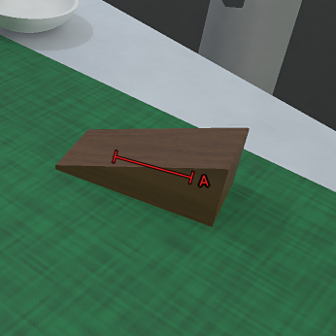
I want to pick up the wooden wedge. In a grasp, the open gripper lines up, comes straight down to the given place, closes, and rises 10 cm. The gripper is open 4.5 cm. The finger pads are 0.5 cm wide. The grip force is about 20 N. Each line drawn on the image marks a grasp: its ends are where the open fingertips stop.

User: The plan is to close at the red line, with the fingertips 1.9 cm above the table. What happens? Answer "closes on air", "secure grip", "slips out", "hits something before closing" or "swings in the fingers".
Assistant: hits something before closing
